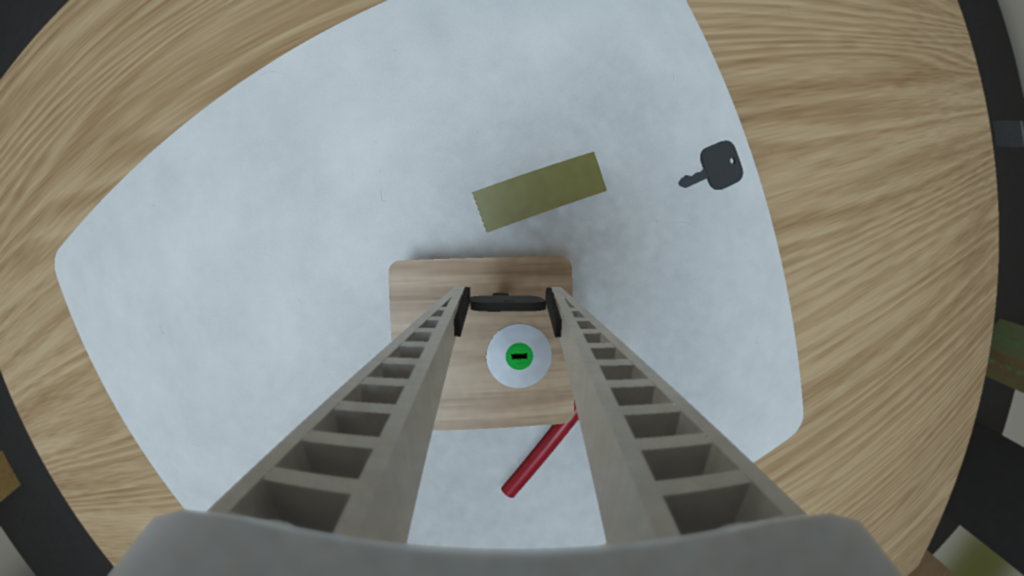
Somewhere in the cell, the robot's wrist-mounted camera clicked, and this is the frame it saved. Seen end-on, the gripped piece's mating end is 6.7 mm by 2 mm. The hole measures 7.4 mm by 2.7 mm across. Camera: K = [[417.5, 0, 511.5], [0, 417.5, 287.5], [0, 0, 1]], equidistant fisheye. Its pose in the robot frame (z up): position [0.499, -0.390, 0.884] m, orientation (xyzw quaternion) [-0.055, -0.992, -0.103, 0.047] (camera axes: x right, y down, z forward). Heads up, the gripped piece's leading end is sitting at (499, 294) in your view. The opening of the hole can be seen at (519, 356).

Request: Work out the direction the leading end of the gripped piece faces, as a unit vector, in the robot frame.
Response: [0.02, 0.13, -0.99]
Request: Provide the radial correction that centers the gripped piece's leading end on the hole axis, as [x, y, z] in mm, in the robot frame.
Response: [-5.7, 28.2, 5.0]
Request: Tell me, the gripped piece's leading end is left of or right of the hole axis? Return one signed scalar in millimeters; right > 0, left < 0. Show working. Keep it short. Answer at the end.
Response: Leading end at (499, 294), hole at (519, 356)
Gap along the axis ≈ 2.8 mm
Pushed straight in, it lands at (499, 294)
Its miss has a component of 20.2 px left
Scale that way ≈ 2.25 px/mm
Offset = 20.2 / 2.25 = 9.0 mm
Final answer: -9.0
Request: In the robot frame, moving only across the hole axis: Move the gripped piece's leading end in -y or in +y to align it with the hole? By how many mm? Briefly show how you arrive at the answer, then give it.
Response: Move right ≈ 9.0 mm, along [-0.99, 0.12, 0.01]
Move down in the image ≈ 27.8 mm, along [0.12, 0.98, 0.18]
y: 9.0 × 0.12 + 27.8 × 0.98 = 28.3 mm
Final answer: 28.3 mm +y
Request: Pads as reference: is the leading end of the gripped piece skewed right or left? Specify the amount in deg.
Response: 6° left
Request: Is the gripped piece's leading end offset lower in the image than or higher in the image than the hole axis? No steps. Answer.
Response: higher
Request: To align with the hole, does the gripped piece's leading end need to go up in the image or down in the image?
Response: down
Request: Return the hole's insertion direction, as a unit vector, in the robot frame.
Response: [0.02, 0.18, -0.98]
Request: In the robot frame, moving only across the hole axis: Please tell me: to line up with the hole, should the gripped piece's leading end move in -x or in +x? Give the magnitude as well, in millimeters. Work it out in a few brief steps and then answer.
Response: Move right ≈ 9.0 mm, along [-0.99, 0.12, 0.01]
Move down in the image ≈ 27.8 mm, along [0.12, 0.98, 0.18]
x: 9.0 × -0.99 + 27.8 × 0.12 = -5.6 mm
Final answer: 5.6 mm -x
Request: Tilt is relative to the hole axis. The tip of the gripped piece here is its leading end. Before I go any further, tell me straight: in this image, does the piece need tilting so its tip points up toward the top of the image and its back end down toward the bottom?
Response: No
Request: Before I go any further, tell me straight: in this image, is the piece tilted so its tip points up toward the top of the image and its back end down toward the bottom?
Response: Yes
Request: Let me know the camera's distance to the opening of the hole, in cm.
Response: 18.8 cm
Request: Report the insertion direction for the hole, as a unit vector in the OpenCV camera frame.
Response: [-0.10, -0.02, 0.99]
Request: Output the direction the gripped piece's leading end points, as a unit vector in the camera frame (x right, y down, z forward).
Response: [-0.11, -0.07, 0.99]
